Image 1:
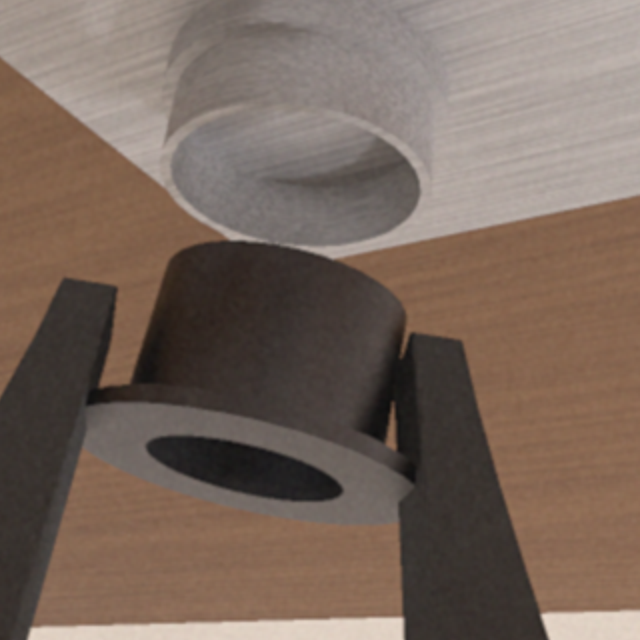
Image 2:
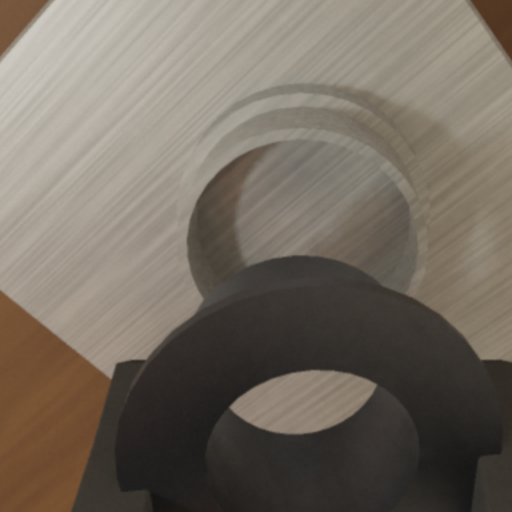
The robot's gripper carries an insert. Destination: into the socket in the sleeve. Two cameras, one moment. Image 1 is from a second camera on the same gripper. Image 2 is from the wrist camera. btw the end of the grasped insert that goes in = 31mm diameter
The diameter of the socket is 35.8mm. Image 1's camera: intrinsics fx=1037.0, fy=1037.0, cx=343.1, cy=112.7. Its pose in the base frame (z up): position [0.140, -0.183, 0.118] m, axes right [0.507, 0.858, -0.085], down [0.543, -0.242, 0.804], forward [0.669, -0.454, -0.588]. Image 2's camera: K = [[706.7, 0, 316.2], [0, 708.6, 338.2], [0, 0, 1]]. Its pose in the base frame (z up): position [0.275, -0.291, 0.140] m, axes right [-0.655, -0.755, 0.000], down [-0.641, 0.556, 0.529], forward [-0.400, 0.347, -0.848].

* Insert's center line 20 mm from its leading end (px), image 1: x=247, y=457
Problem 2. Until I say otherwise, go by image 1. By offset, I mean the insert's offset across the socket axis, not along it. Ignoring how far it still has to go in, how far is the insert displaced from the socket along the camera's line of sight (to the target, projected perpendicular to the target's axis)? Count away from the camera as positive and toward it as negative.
-6.2 mm
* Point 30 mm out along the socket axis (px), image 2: x=298, y=362
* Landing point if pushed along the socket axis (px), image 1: x=303, y=162
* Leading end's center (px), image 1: x=285, y=299
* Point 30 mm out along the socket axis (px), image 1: x=268, y=387
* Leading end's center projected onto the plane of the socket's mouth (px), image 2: x=301, y=290
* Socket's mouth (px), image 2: x=302, y=254
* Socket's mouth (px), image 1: x=295, y=185
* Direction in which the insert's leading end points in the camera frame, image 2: [-0.10, -0.47, 0.88]
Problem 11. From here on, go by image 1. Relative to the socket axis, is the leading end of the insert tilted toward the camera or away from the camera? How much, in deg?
Toward, 3 deg
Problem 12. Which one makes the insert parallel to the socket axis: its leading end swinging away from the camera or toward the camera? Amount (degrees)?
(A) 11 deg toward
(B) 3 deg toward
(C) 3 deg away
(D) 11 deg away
C
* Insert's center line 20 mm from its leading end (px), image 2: x=312, y=454
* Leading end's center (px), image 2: x=298, y=363
